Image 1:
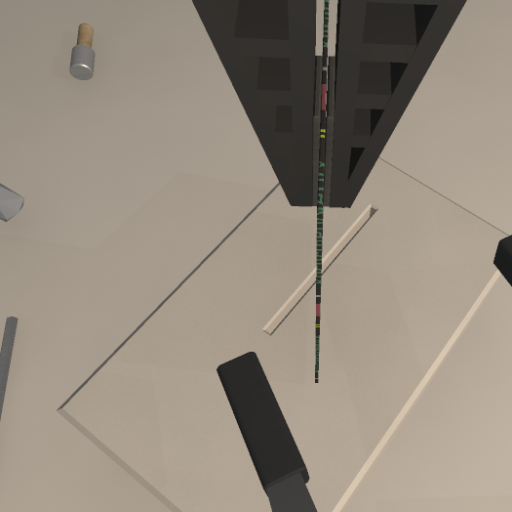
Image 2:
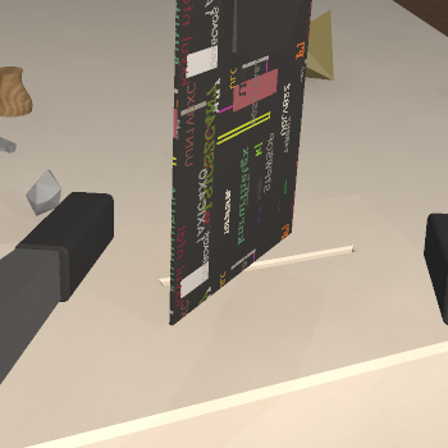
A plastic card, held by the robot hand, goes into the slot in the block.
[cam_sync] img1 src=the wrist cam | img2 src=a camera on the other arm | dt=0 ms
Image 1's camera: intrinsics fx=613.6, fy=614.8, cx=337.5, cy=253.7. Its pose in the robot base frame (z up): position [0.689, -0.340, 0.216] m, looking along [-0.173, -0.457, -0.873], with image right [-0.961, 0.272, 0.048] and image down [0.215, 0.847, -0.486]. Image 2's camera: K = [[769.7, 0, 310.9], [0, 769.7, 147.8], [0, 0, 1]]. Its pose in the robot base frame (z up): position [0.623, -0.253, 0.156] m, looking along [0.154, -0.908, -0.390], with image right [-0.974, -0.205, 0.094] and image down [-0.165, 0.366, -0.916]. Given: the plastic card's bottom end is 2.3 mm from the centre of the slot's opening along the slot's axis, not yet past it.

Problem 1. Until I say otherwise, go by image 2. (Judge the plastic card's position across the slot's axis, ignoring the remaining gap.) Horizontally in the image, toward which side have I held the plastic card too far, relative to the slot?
The left.
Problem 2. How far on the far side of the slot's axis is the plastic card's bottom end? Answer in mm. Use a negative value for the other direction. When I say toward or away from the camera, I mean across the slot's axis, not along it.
-9.2
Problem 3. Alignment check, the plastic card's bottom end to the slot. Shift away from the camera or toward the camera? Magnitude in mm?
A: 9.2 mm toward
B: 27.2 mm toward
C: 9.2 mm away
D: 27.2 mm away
C
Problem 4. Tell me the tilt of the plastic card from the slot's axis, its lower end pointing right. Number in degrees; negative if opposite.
0
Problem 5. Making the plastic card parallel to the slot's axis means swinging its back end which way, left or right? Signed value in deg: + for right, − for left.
0
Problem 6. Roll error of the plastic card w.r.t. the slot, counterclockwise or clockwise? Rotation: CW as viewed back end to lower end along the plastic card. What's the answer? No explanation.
Counterclockwise
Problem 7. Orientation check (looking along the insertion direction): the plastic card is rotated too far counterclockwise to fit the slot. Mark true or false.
True
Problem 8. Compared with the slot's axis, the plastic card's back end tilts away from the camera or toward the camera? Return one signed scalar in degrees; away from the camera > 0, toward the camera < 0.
1
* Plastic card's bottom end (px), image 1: (319, 295)
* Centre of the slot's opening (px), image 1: (323, 265)
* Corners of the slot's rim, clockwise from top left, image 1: (370, 206), (375, 209), (271, 331), (266, 328)
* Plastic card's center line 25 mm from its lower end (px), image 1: (320, 253)
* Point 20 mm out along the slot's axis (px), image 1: (325, 232)
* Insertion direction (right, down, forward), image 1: [-0.05, 0.49, 0.87]
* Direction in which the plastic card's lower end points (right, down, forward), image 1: [-0.04, 0.49, 0.87]
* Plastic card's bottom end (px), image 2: (237, 274)
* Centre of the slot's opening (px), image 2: (264, 264)
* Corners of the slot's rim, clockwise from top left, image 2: (163, 279), (351, 247), (354, 250), (165, 283)
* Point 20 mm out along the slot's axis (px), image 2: (269, 197)
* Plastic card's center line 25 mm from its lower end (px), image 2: (242, 184)
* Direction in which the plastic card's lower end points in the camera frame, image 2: [-0.09, 0.92, 0.38]
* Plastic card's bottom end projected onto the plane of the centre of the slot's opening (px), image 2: (236, 281)
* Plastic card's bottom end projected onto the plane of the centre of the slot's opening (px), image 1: (319, 298)
